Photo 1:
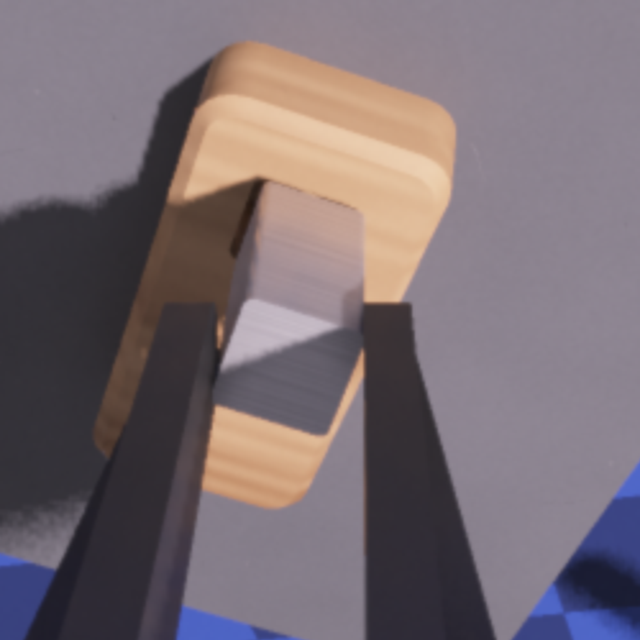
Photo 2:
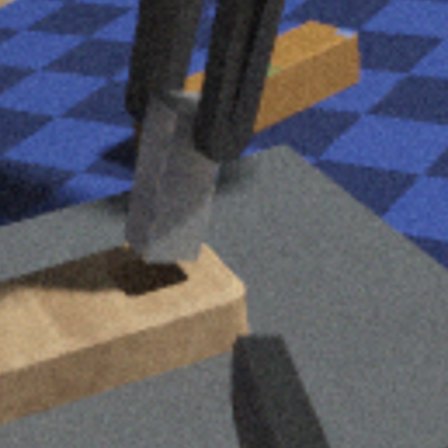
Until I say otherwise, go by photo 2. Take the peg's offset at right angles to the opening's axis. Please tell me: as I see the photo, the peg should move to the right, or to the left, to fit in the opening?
To the left

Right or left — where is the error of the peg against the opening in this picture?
Right

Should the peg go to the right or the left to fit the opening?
It should go to the left.

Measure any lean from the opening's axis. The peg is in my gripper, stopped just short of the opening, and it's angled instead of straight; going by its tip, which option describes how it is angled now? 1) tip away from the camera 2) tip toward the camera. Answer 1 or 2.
2

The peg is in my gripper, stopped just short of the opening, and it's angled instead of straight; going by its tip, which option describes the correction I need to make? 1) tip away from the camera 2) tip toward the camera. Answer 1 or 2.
1

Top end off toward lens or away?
away

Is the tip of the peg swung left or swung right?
It's swung left.

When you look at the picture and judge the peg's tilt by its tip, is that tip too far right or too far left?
The tip is too far left.

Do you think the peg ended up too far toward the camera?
No

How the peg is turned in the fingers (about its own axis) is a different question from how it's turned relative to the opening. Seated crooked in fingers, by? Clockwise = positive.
+20°

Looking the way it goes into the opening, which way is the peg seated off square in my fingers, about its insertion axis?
Clockwise
